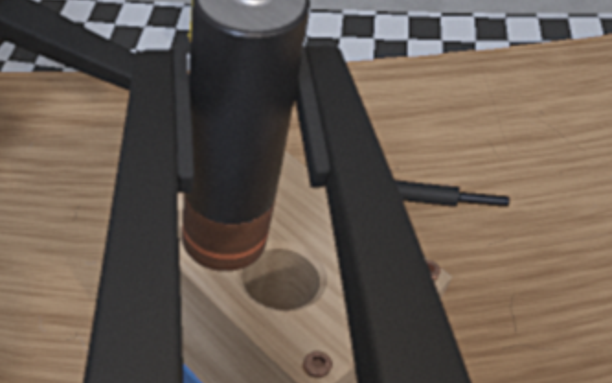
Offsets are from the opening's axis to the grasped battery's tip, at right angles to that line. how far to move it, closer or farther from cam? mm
farther, 11.5 mm
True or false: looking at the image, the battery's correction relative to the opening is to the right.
True
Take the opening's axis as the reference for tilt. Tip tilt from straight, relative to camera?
6° away from the camera.
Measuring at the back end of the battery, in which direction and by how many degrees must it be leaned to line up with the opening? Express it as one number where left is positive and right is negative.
-2°
